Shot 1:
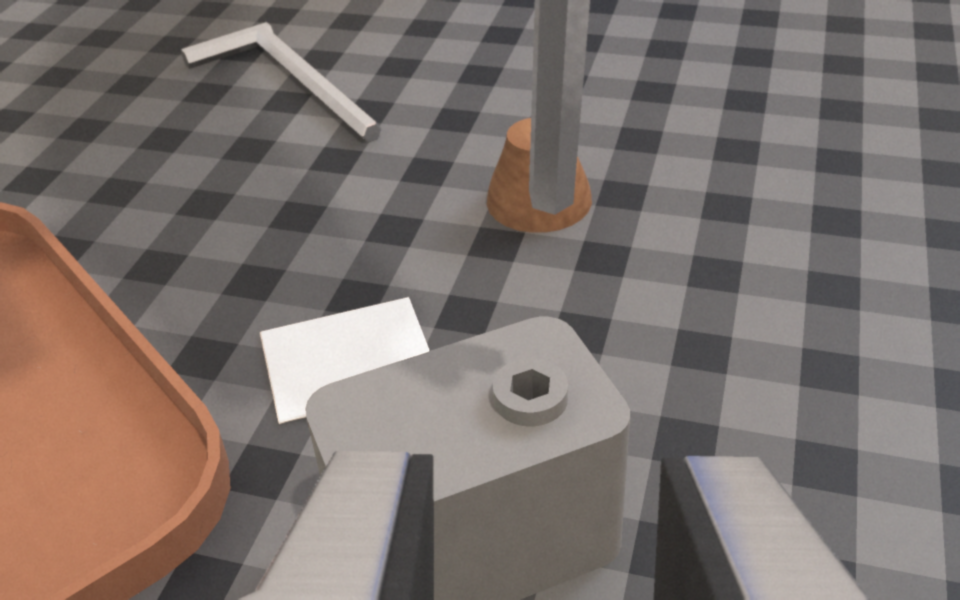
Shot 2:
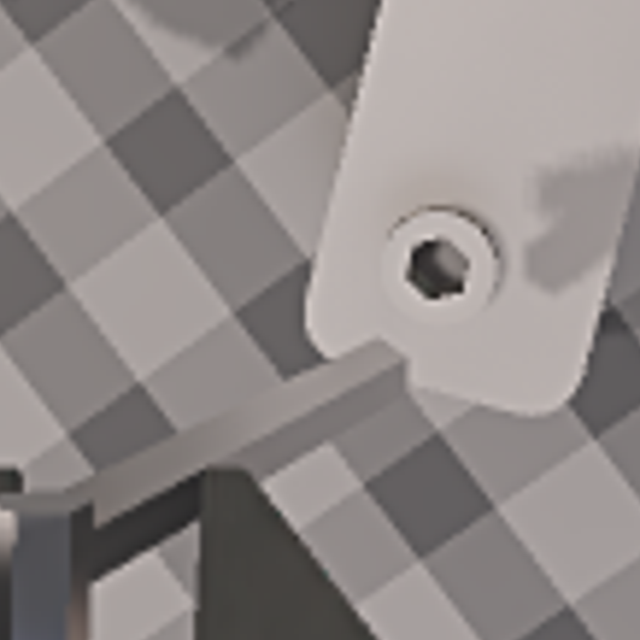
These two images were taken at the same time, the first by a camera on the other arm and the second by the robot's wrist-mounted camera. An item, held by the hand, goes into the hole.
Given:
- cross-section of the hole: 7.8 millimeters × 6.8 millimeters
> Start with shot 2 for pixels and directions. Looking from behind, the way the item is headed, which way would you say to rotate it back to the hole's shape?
Clockwise.
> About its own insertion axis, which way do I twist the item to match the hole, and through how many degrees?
Clockwise, through 13.6 degrees.
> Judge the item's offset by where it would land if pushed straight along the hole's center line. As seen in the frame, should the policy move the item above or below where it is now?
Above
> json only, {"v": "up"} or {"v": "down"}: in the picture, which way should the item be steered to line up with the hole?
{"v": "up"}
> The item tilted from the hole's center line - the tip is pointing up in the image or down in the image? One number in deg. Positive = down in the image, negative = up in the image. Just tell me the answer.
5.4
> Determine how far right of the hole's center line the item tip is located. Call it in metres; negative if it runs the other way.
-0.0034
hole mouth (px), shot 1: (530, 384)
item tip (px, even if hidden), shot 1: (550, 199)
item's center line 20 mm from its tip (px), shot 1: (556, 97)
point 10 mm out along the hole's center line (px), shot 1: (529, 343)
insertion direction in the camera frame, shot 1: [0.05, 0.75, 0.66]
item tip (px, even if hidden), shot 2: (378, 372)
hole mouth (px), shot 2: (438, 268)
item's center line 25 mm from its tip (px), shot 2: (303, 412)
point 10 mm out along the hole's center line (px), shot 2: (432, 286)
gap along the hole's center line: 0.0411 m
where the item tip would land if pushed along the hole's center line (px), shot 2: (408, 285)
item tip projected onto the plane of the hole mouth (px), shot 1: (551, 390)
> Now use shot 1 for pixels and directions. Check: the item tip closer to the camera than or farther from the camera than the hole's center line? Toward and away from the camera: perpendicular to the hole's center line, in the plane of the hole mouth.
closer
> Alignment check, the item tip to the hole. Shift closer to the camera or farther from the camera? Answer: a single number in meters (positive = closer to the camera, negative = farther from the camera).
-0.0014
